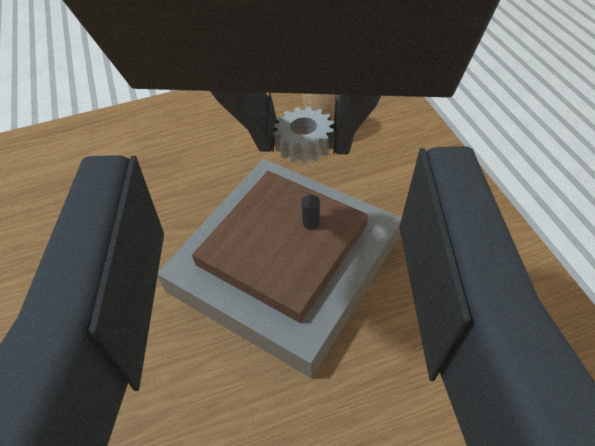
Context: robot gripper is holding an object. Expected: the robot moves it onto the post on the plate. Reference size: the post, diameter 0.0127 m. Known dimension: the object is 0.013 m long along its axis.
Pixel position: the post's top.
[310, 200]

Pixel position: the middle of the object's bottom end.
[304, 142]

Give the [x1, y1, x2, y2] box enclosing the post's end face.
[303, 194, 318, 205]

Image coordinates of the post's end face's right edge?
[318, 199]

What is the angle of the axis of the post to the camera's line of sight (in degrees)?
41

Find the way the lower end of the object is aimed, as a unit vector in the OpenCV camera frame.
[0.06, 0.64, 0.77]

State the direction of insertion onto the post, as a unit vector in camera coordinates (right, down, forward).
[0.04, 0.62, 0.79]

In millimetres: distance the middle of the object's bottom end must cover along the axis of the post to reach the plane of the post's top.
54.9 mm

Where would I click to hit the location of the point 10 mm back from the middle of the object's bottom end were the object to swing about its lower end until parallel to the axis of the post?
[304, 129]

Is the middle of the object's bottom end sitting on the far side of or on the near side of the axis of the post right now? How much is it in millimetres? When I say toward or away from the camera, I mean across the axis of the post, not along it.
2.7 mm to the near side

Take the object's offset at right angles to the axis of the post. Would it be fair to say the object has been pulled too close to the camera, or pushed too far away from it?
pulled

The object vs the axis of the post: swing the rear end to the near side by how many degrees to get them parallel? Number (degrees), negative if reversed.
2
